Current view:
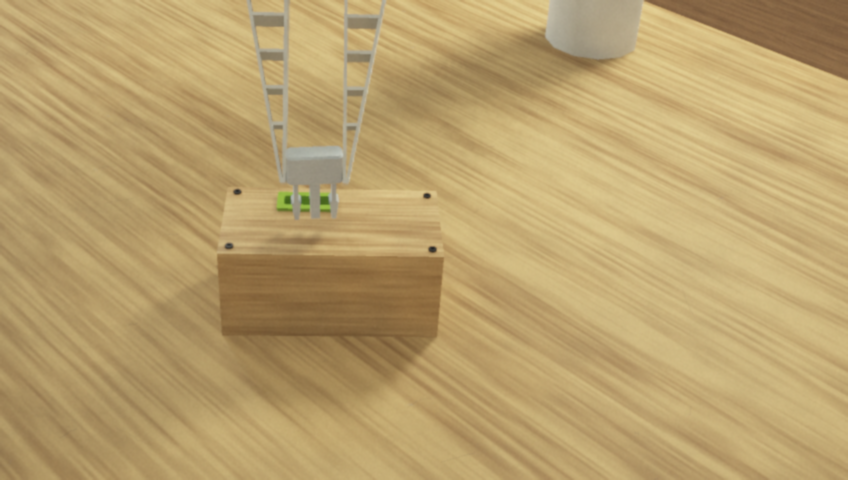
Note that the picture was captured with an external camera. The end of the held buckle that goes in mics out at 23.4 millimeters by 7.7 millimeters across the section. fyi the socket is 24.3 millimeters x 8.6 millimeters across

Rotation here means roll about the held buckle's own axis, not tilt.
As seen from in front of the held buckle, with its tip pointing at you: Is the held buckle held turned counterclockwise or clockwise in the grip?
Clockwise

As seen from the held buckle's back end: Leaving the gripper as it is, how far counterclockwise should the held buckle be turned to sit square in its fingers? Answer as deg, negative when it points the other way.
-5.4

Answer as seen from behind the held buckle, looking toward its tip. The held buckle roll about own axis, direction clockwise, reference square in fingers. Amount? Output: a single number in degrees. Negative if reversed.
-5.4
